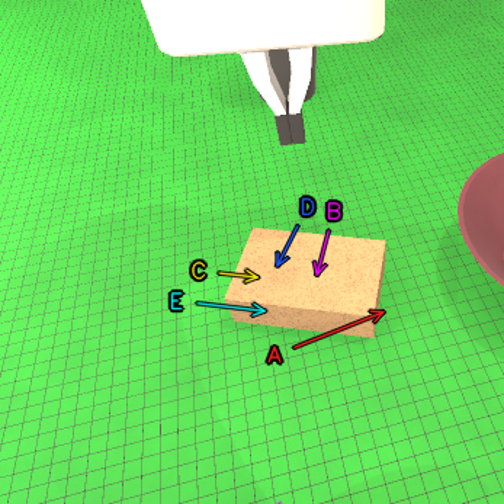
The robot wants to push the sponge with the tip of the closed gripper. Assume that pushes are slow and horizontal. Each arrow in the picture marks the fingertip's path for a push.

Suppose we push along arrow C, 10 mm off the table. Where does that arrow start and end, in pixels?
From (219, 273) to (257, 277)

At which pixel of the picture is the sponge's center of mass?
(310, 280)

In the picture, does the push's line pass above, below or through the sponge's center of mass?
Through it

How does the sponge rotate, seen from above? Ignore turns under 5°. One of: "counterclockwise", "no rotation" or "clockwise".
no rotation
